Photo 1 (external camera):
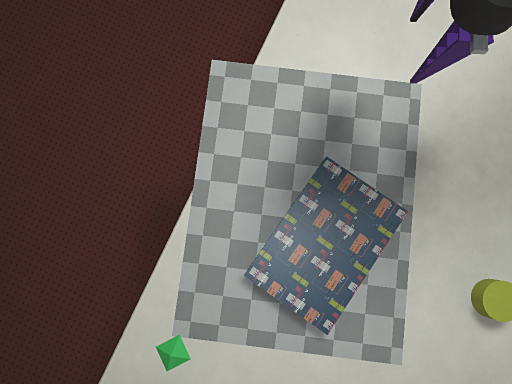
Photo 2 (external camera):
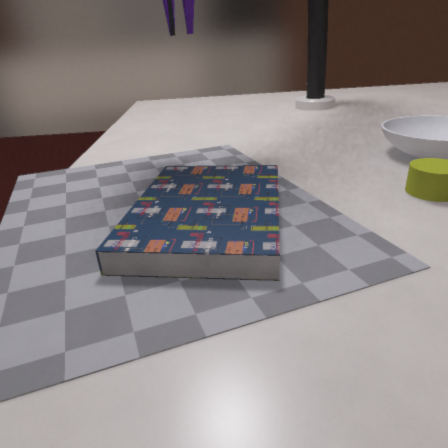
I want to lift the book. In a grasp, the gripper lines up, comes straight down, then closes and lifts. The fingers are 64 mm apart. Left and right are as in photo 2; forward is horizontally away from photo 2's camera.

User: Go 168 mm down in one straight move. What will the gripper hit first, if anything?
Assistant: The table
